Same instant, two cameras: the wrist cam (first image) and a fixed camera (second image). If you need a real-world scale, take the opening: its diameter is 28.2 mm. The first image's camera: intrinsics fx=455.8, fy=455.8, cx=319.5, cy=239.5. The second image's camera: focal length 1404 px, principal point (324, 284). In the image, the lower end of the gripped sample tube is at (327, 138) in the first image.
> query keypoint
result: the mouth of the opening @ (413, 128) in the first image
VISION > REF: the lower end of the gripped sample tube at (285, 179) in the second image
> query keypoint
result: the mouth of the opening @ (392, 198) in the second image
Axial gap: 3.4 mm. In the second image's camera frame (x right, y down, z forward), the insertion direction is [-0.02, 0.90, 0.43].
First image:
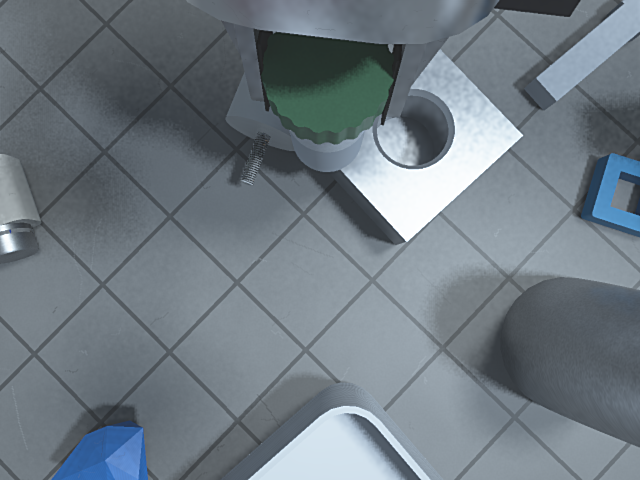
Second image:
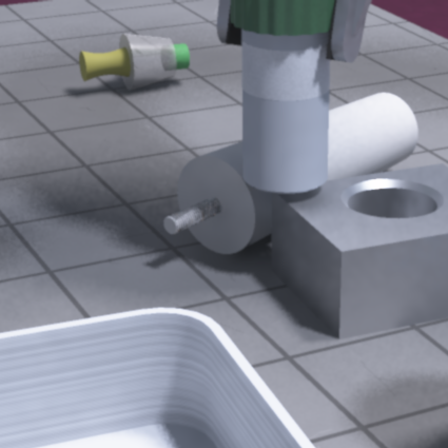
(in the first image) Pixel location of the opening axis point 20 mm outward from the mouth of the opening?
(424, 111)
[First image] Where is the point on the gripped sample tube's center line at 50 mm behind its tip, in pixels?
(327, 85)
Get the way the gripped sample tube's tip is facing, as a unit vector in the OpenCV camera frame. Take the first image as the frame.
[0.01, 0.06, 1.00]
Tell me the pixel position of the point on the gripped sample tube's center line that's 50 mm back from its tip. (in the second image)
(286, 23)
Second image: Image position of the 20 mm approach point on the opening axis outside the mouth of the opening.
(395, 137)
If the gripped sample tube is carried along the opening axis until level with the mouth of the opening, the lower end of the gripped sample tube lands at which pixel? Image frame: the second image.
(285, 189)
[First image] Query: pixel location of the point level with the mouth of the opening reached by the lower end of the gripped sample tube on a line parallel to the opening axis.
(327, 140)
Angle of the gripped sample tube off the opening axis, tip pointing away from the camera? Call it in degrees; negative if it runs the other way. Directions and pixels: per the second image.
0
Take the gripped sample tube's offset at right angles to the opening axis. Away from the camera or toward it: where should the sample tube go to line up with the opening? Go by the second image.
Toward it
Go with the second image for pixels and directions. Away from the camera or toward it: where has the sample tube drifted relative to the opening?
Away from it
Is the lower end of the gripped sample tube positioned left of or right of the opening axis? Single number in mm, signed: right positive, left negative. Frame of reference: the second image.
-33.7
